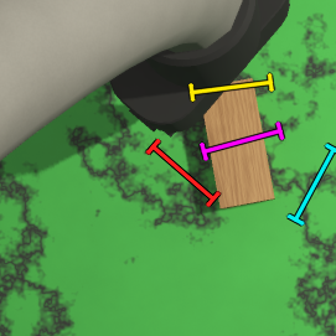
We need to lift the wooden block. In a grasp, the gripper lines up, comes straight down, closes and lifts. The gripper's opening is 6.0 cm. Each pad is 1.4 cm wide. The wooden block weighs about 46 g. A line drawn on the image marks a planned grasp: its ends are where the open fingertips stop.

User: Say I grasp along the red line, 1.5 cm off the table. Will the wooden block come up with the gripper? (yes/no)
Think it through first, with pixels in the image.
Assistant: Open fingertips: (153, 146) and (213, 199)
Way in: a finger hits the wooden block at (217, 194).
Answer: no
